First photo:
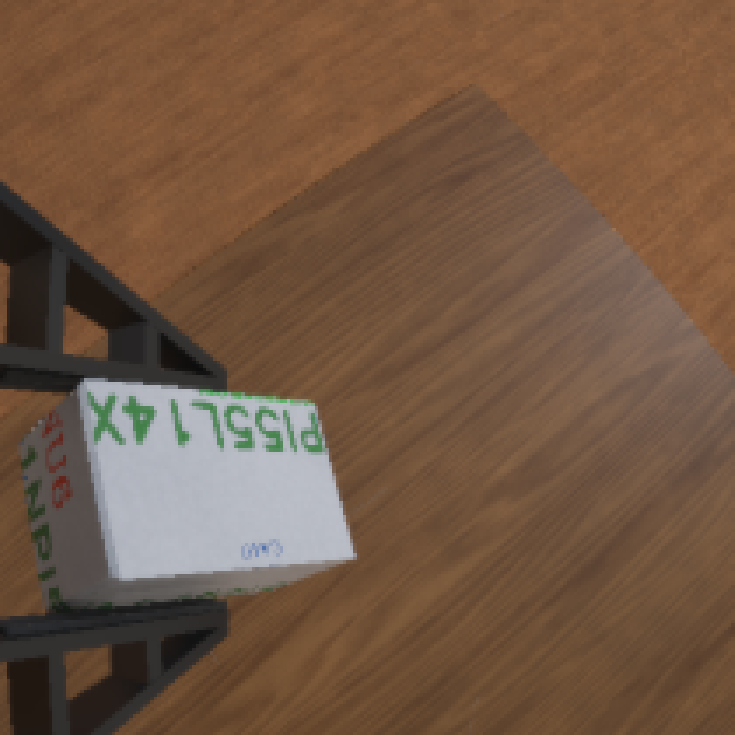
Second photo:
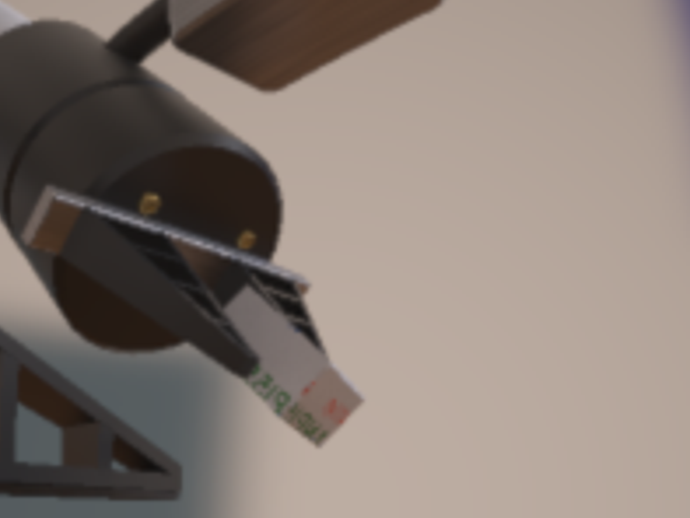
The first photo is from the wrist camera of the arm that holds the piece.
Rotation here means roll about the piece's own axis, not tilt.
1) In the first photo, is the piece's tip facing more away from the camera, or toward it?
away
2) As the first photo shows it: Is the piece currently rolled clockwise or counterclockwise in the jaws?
counterclockwise
